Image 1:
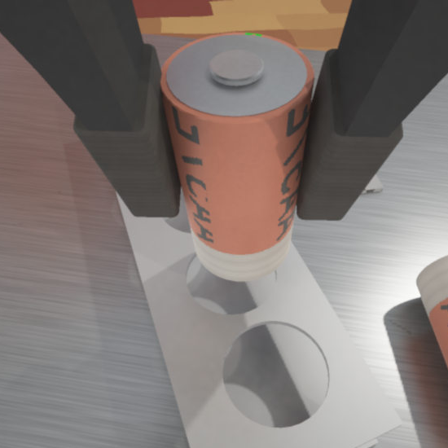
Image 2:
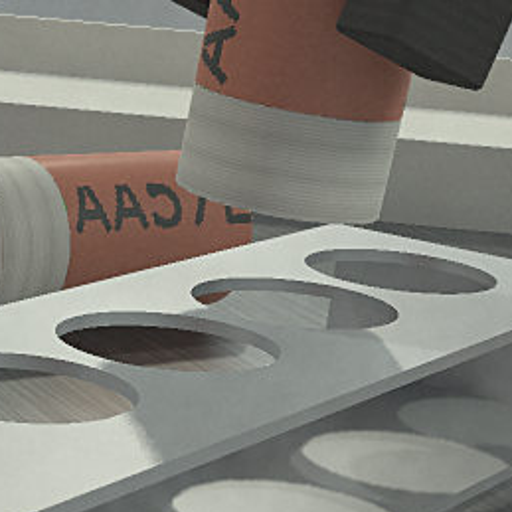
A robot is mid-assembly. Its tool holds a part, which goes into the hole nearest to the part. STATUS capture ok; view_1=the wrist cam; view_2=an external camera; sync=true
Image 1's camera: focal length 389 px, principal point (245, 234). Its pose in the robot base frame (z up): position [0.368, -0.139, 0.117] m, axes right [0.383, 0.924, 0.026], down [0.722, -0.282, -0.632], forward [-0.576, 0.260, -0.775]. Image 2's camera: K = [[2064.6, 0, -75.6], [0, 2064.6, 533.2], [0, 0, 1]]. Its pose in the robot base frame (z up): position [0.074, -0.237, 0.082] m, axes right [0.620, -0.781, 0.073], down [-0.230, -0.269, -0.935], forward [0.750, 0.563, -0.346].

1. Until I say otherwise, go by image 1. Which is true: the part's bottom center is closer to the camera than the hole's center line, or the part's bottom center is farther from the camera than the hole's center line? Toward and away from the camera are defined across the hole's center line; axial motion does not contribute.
farther
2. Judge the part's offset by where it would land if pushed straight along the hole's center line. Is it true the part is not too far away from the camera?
No
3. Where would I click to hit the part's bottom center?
(242, 239)
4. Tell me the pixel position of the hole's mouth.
(231, 273)
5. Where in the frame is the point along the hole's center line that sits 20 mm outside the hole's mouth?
(231, 229)
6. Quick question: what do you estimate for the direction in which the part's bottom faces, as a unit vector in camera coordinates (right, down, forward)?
[0.01, 0.58, 0.82]
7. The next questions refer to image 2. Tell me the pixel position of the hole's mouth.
(293, 302)
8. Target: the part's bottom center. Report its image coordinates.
(276, 200)
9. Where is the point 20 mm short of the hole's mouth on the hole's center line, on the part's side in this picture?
(315, 146)
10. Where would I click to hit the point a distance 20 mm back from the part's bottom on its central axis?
(310, 41)
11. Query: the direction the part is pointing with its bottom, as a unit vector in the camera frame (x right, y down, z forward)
[-0.15, 0.93, 0.34]
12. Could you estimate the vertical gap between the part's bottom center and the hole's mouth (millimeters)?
13 mm
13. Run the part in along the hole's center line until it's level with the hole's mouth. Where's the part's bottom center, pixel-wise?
(263, 297)
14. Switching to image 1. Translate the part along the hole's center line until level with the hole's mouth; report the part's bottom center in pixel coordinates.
(241, 266)
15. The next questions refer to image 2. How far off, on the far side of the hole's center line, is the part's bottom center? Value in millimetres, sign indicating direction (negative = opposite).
1
